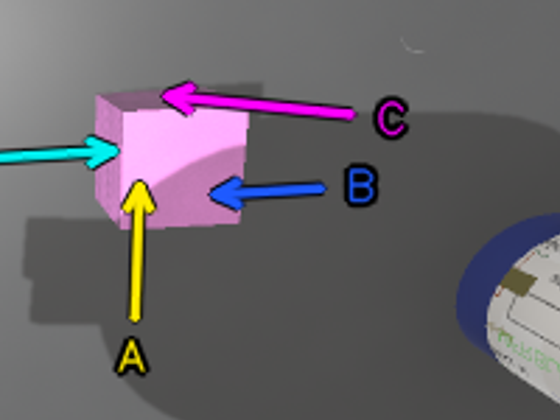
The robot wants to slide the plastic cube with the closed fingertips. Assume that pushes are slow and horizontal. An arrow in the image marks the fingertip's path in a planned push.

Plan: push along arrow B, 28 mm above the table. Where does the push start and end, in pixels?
From [320, 188] to [215, 194]

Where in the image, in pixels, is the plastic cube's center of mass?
[164, 155]

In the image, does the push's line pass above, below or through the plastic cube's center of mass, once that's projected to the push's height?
Below it

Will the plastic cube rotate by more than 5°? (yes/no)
yes
